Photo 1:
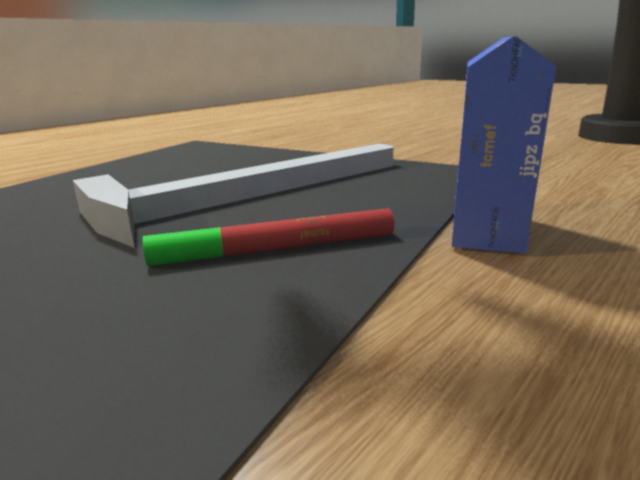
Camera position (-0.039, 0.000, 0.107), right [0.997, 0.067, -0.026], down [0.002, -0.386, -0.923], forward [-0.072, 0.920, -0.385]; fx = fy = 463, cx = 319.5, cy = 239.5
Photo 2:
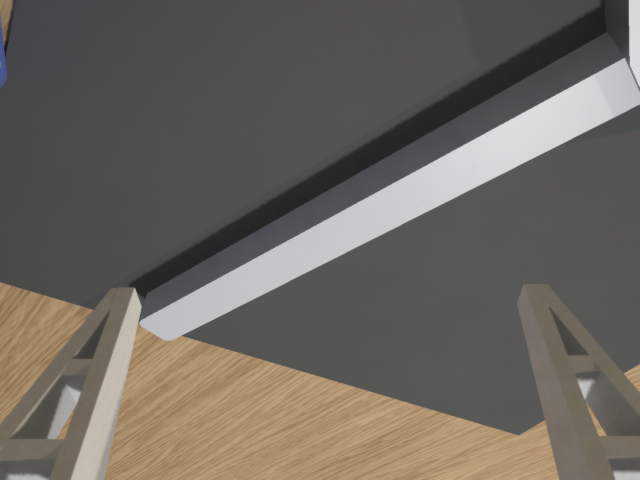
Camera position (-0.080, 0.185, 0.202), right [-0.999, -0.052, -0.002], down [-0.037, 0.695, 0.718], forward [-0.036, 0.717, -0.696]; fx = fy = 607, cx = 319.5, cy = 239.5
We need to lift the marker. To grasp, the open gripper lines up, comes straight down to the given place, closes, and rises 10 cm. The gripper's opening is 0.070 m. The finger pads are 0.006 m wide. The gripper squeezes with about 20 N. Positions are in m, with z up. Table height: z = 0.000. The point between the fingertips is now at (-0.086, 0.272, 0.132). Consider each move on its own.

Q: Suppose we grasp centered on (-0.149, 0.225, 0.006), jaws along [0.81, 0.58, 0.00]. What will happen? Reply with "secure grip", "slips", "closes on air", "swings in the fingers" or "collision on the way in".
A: slips

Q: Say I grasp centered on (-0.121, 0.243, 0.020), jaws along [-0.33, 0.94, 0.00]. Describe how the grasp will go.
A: The fingers miss it, and close on air.

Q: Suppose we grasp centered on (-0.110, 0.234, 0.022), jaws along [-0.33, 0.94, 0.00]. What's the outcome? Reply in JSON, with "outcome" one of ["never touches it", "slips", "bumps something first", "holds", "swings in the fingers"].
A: {"outcome": "never touches it"}

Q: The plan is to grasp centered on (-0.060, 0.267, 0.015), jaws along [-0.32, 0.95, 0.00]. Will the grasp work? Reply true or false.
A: false

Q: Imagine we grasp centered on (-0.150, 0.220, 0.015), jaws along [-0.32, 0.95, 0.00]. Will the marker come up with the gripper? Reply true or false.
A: false

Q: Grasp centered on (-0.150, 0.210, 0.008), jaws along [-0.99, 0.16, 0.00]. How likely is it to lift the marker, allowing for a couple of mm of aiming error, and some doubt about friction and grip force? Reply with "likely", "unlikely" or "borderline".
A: unlikely

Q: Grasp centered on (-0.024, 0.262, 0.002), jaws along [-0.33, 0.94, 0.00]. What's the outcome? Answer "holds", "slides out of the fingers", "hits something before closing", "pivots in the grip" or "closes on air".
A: holds
